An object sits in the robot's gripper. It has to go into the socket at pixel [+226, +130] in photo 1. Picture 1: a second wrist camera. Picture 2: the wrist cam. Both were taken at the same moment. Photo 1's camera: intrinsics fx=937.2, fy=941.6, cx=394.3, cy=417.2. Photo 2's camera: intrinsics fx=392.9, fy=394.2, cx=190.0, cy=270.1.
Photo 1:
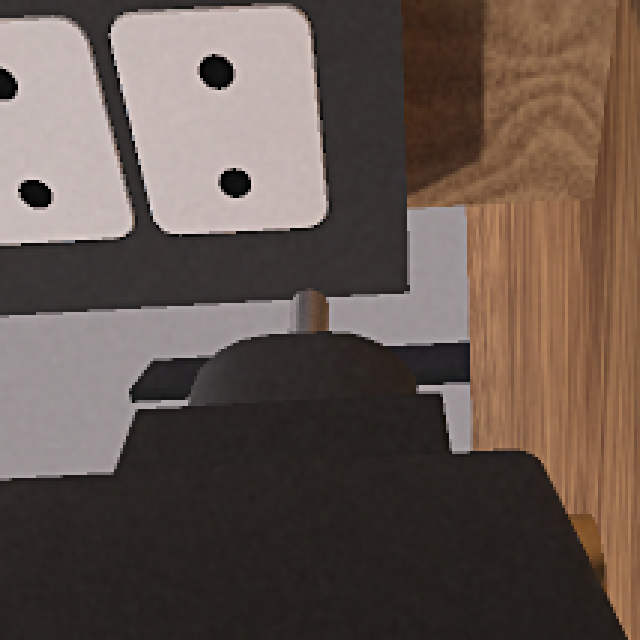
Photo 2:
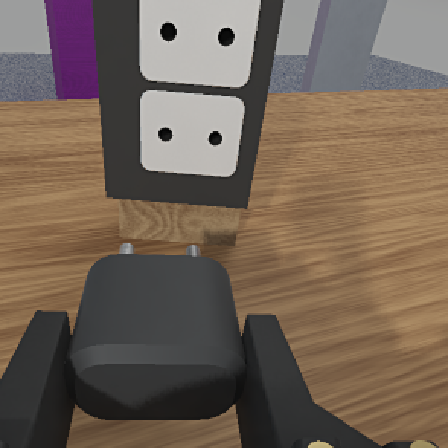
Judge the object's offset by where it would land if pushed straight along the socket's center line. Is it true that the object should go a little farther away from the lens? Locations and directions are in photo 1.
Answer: No
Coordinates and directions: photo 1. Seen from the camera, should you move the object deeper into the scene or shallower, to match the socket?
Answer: Shallower
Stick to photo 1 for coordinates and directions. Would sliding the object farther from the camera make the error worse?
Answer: Yes
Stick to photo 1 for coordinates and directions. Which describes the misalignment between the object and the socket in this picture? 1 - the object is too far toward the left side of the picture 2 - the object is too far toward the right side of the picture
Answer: 2
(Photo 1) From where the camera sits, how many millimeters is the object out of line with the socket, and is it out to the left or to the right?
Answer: 15.5 mm, to the right
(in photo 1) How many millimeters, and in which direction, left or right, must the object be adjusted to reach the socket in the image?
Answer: 15.5 mm, left
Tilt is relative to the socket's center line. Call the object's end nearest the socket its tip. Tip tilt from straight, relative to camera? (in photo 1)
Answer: 5° away from the camera.
